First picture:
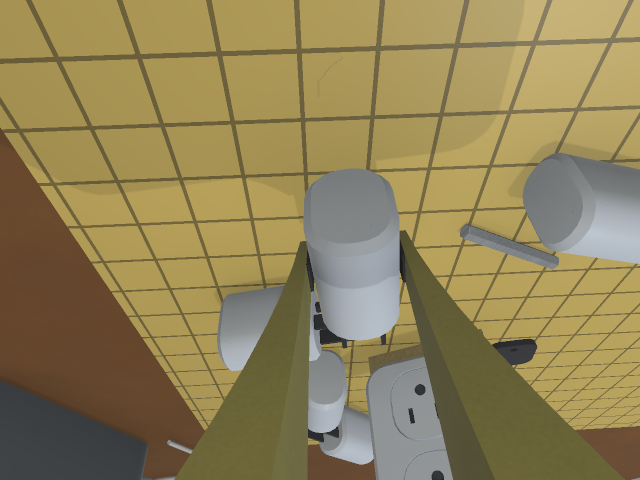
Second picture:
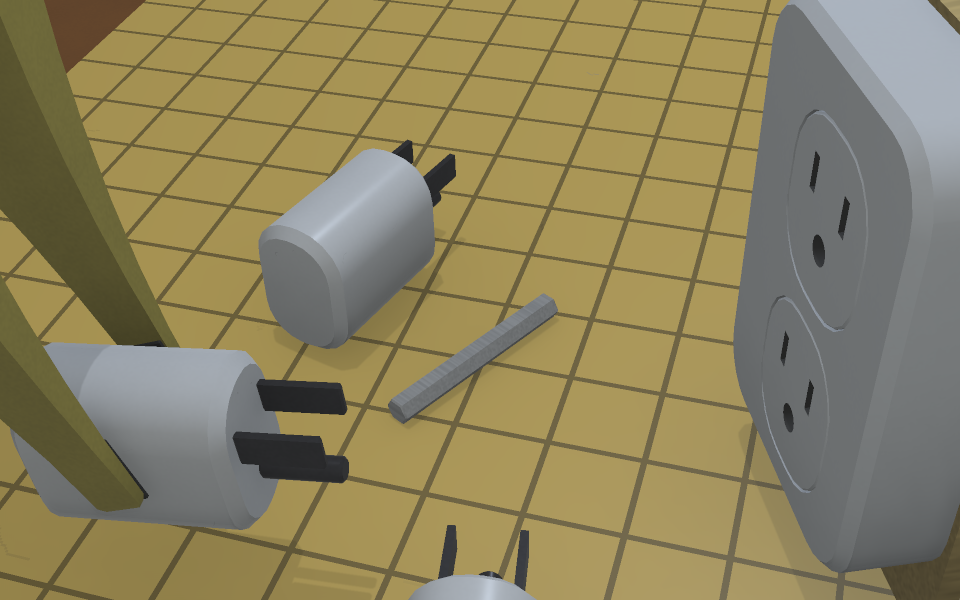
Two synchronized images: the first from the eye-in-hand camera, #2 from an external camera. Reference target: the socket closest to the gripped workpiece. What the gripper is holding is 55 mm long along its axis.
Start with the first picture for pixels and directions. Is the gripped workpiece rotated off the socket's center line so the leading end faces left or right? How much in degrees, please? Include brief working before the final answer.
Leading end at (362, 325)
50 mm back along its center line: (350, 216)
If it were straight, that would be at (291, 241)
The difference has a component of 56.8 px right
At about 3.63 px/mm, that's 56.8 / 3.63 = 15.6 mm
Its rear end leans asin(15.6 / 50) = 18° that way, so its leading end points left
So: left, 18 degrees

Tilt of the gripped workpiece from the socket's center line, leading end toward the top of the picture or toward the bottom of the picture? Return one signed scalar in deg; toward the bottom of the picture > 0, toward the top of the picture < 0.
6

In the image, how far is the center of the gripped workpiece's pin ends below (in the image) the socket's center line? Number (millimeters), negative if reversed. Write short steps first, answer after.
Leading end at (362, 325), socket at (422, 401)
Gap along the axis ≈ 80.0 mm
Pushed straight in, it lands at (424, 400)
Its miss has a component of 1.1 px toward the top of the picture
Scale that way ≈ 2.17 px/mm
Offset = 1.1 / 2.17 = 0.5 mm
So: -0.5

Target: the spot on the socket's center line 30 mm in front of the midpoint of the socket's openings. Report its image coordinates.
(403, 379)

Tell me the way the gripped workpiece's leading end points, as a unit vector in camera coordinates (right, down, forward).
[0.12, 0.71, 0.70]

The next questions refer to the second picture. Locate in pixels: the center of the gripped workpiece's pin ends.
(339, 446)

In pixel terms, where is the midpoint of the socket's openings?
(792, 394)

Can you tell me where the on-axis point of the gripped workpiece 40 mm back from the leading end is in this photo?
(125, 433)

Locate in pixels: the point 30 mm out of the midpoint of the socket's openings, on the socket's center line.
(626, 414)

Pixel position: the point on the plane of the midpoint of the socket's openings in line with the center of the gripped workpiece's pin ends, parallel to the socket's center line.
(790, 391)

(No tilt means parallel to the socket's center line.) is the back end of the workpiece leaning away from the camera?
yes

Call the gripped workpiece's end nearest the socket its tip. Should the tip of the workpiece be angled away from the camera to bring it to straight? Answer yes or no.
yes
